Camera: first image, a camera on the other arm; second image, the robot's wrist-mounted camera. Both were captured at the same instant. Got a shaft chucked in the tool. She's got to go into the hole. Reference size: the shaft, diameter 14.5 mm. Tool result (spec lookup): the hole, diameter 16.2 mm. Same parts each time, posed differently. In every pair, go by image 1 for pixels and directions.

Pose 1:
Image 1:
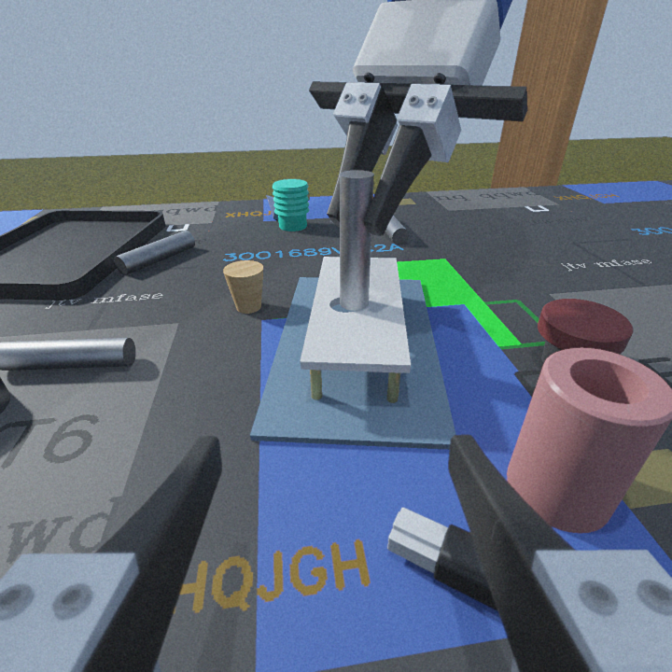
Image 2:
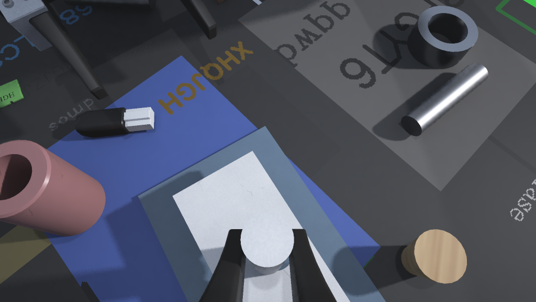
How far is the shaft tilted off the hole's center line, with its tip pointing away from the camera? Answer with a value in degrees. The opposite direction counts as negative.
0
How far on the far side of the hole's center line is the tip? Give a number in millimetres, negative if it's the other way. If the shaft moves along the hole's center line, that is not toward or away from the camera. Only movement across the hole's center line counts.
0
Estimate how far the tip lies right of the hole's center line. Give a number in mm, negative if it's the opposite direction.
+4
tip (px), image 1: [354, 303]
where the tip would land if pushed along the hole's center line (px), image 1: [354, 304]

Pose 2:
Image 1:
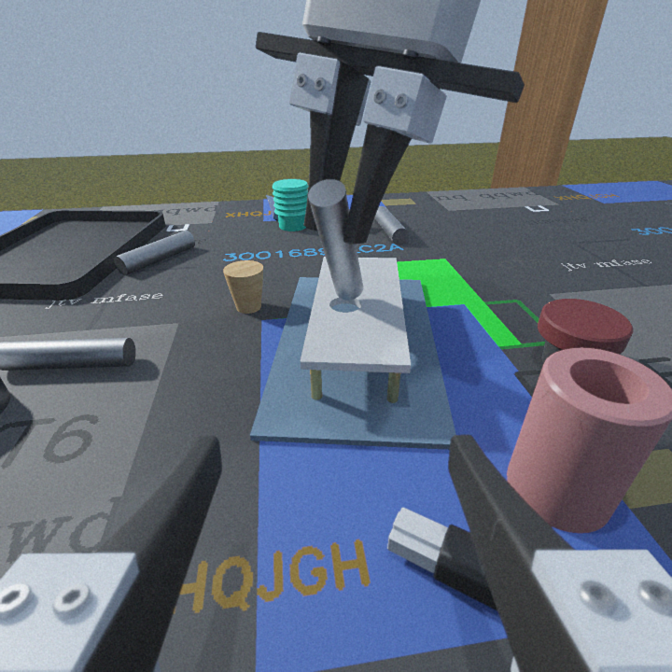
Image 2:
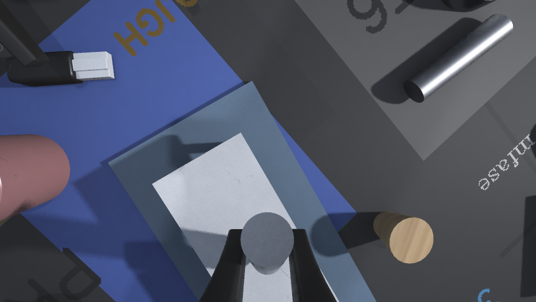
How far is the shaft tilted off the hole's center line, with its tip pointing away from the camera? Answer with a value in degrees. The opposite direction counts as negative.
+27
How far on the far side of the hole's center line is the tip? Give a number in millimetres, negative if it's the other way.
+6
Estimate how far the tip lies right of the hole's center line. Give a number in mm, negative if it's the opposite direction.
+2
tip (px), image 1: [349, 288]
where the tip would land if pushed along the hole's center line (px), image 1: [349, 298]

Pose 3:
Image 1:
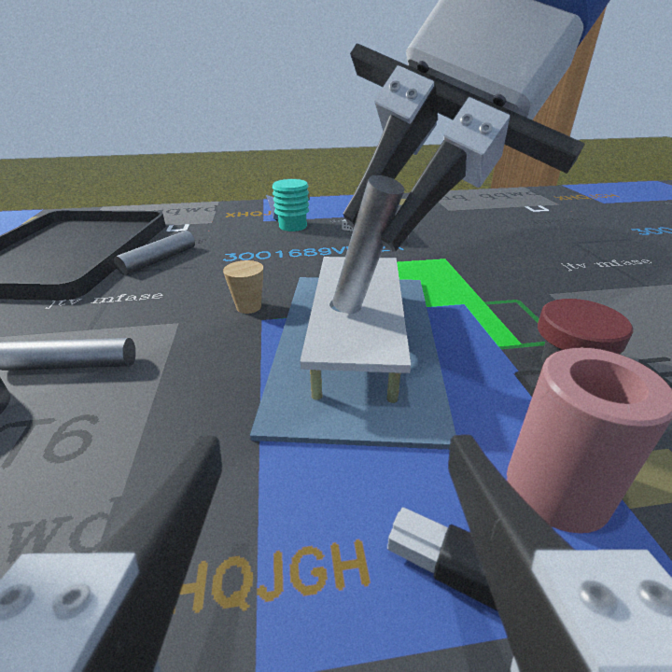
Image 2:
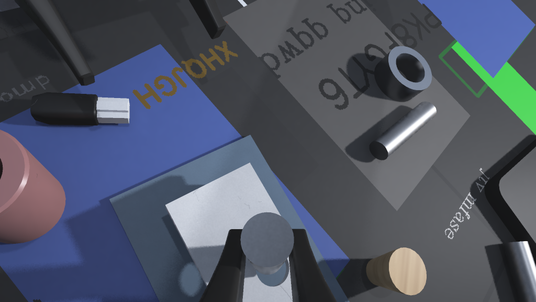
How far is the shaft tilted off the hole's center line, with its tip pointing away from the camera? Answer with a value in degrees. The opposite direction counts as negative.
+11
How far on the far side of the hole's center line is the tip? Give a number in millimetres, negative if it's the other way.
-5
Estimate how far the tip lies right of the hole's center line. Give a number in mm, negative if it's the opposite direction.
+1
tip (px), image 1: [346, 303]
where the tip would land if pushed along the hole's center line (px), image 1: [346, 309]

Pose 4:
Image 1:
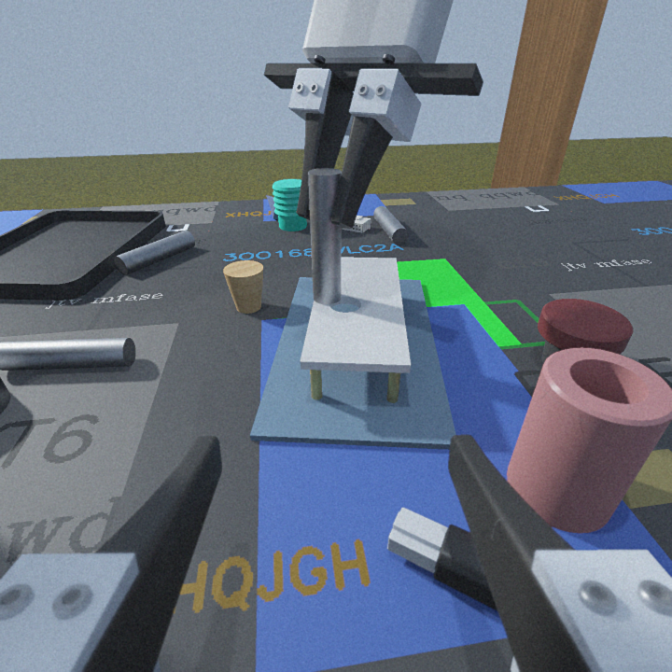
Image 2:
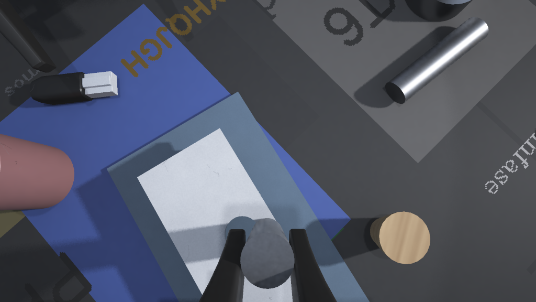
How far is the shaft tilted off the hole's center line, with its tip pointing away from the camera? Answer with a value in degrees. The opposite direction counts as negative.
0
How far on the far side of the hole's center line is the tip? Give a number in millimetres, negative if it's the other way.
+7
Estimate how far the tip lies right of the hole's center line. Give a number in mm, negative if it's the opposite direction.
-9
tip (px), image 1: [327, 297]
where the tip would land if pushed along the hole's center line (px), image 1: [327, 298]
